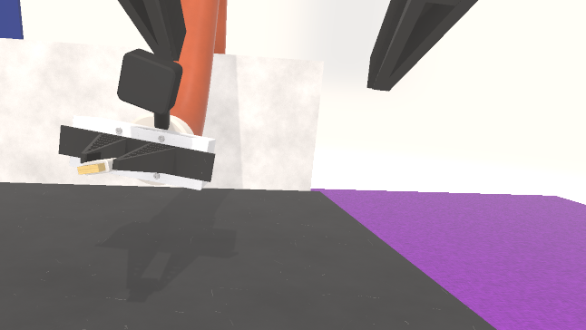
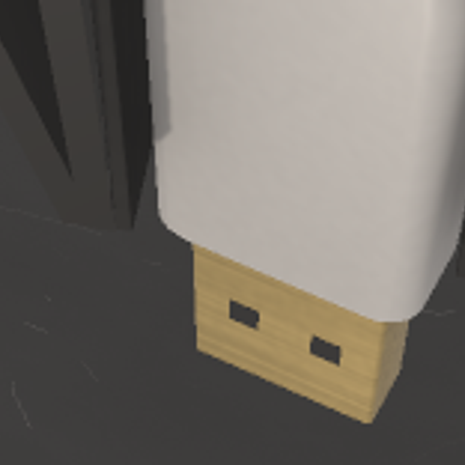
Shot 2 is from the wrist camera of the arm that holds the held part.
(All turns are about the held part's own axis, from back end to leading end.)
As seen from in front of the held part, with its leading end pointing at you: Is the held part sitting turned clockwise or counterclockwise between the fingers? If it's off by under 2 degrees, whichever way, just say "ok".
counterclockwise
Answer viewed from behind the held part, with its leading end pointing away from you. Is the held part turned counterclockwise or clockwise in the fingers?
clockwise
